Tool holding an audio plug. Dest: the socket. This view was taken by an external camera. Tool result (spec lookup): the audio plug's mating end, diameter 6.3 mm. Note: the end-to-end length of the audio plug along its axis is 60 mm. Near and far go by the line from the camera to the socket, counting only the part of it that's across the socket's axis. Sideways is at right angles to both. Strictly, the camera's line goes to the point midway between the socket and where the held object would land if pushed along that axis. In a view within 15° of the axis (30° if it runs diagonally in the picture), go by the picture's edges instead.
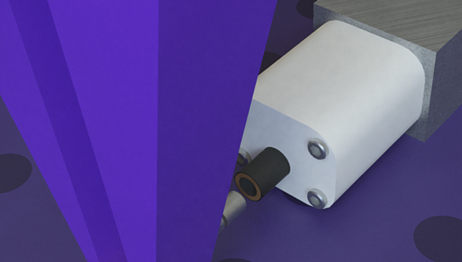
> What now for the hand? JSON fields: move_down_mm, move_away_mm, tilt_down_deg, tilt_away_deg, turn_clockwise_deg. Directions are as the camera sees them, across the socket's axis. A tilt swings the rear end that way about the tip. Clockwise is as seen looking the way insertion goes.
{"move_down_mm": -0.9, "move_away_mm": 1.4, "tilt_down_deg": 0, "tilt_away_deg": 0, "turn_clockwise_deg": 0}
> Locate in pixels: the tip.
(239, 198)
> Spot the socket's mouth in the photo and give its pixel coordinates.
(247, 186)
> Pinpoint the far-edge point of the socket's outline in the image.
(243, 190)
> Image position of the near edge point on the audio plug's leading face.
(242, 195)
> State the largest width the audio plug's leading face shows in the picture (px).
16 px
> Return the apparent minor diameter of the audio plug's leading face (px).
8 px
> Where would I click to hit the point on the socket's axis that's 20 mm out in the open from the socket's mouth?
(200, 229)
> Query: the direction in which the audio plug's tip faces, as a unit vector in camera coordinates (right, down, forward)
[0.65, -0.53, 0.54]
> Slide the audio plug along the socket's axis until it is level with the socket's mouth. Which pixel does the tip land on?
(252, 187)
